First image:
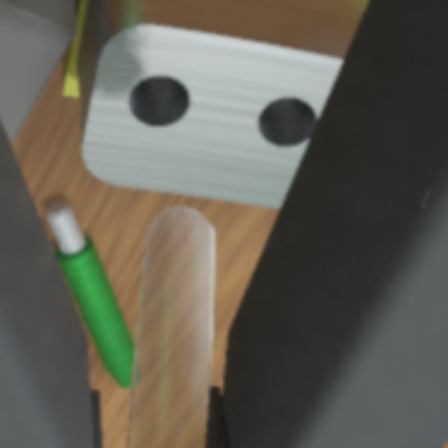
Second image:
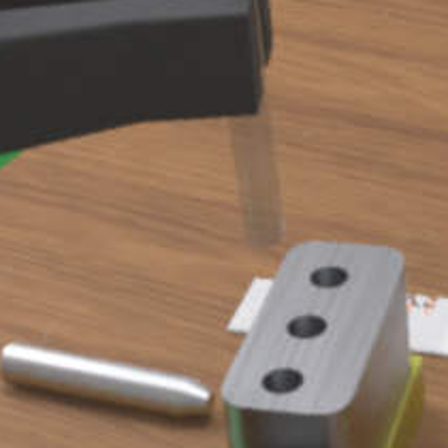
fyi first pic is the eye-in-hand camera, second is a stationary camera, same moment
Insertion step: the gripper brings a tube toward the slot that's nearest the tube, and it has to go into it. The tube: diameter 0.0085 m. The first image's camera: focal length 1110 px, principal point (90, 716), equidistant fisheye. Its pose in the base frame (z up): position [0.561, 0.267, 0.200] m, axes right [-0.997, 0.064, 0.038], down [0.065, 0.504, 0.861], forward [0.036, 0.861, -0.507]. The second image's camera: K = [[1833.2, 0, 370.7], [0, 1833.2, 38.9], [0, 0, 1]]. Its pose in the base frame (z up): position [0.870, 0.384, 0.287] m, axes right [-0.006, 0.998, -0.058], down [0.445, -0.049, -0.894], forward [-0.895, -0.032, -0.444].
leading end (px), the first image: (180, 232)
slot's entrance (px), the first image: (159, 101)
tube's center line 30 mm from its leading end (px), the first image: (171, 390)
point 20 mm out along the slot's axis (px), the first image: (172, 167)
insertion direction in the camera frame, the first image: [-0.04, -0.86, 0.51]
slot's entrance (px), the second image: (282, 380)
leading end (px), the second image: (265, 237)
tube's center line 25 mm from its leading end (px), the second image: (252, 140)
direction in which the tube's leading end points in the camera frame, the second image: [0.07, 0.83, 0.56]
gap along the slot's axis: 36.8 mm
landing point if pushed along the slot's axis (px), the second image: (279, 382)
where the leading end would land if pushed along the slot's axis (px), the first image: (156, 97)

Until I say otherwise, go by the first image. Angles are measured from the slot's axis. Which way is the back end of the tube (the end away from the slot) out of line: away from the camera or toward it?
Toward it

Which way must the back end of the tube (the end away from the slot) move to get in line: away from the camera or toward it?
Away from the camera

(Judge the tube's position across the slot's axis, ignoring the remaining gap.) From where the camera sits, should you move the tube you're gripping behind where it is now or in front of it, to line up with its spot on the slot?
Behind

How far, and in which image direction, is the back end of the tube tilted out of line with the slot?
7° to the left

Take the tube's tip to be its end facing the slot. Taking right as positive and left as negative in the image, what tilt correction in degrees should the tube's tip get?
-7°

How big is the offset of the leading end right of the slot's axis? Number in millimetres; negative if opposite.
-0.3

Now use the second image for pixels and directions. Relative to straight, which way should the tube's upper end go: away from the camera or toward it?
Its upper end should go away from the camera.

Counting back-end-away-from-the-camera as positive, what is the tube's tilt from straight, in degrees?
-7 degrees

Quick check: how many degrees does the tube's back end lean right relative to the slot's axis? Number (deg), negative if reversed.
-1
